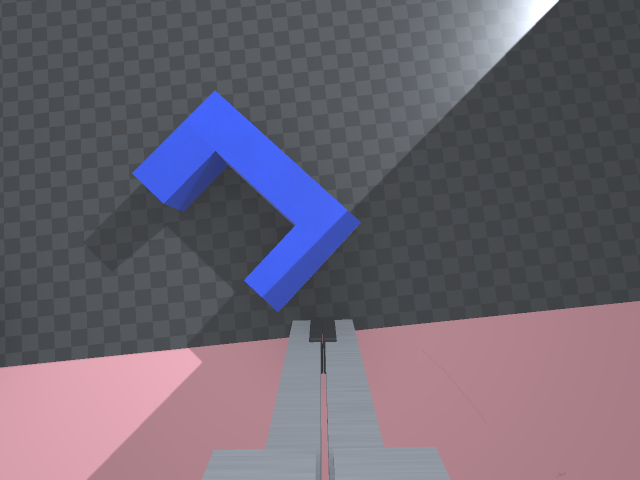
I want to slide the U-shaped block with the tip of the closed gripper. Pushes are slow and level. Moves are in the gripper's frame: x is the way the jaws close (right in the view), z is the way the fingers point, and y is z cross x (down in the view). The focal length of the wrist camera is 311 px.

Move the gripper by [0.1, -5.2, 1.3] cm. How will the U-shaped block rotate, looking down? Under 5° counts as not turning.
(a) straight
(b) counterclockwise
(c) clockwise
b

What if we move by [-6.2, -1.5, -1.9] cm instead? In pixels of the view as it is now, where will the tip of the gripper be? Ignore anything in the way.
[172, 321]

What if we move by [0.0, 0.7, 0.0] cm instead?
[322, 345]
